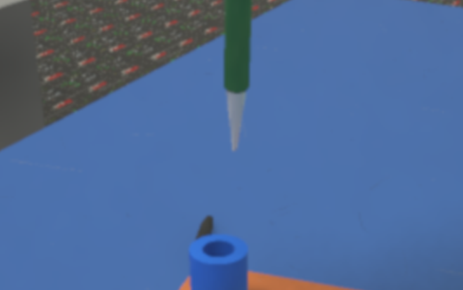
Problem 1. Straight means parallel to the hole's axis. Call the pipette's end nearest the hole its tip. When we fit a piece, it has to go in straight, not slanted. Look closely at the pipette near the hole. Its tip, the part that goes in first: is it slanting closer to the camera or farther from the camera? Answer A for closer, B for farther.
B
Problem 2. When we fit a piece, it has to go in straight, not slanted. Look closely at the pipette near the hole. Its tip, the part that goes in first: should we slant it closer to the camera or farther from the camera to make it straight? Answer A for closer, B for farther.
A
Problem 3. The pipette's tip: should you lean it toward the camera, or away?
toward
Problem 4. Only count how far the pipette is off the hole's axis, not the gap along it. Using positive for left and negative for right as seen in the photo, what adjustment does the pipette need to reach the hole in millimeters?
+6.3 mm
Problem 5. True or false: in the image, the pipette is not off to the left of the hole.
True
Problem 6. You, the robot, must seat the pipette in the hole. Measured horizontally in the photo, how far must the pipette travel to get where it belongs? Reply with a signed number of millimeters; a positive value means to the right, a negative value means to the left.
-6.3 mm
